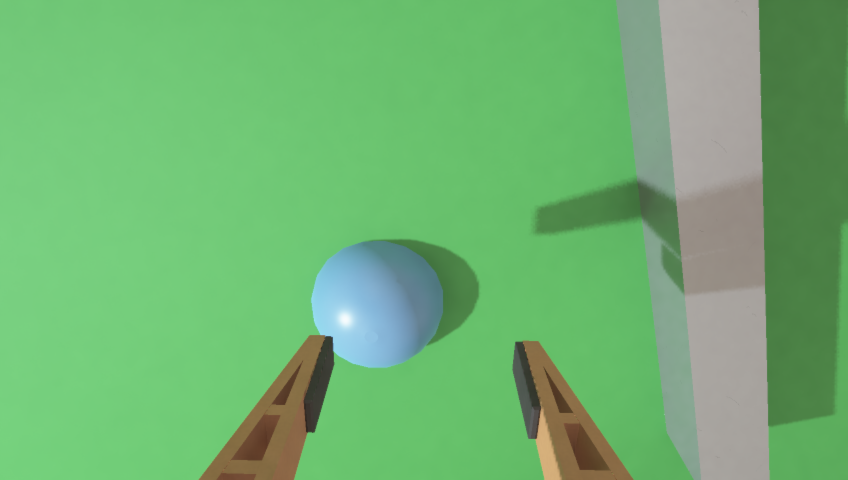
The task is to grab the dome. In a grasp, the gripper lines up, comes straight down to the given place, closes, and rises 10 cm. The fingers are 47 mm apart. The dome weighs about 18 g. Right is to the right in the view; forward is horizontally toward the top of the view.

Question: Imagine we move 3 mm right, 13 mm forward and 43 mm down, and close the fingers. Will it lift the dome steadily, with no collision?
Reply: No

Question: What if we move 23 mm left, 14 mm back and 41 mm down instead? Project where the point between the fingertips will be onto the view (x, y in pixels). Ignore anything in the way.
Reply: (359, 318)

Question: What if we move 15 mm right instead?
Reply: (481, 352)
